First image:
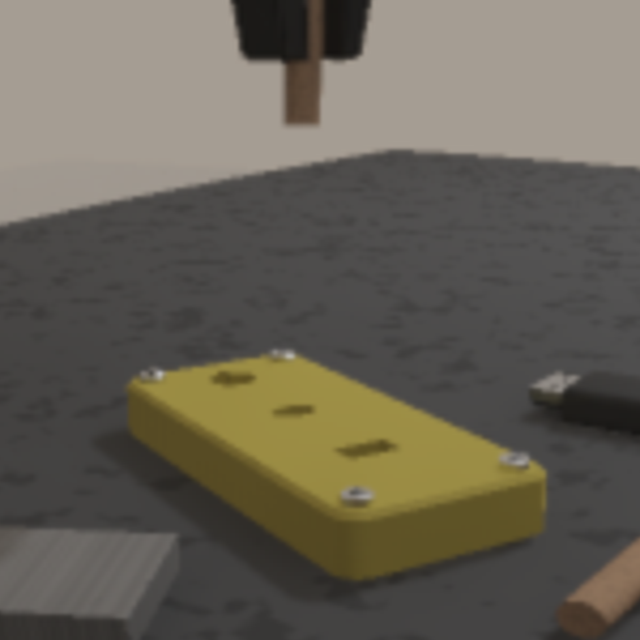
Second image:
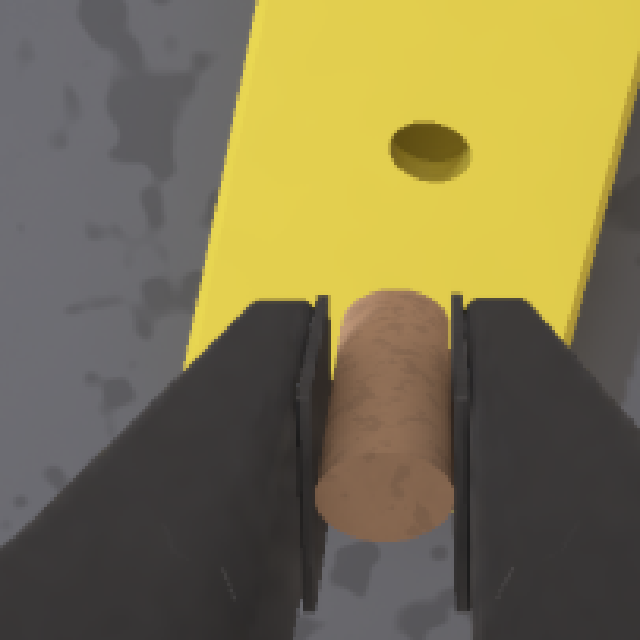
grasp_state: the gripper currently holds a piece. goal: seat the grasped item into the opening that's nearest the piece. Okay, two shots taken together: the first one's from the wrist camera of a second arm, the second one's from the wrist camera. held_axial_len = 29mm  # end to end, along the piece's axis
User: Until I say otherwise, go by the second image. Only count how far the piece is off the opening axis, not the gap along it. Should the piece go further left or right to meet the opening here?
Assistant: right
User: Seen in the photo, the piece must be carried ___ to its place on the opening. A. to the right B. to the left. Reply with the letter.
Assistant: A
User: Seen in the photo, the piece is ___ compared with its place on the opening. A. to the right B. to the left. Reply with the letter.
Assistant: B
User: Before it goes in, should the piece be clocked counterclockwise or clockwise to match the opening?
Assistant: clockwise
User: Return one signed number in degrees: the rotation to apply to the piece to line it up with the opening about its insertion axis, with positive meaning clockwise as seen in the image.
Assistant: 13
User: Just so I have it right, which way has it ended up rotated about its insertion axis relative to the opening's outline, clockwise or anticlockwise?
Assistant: Anticlockwise
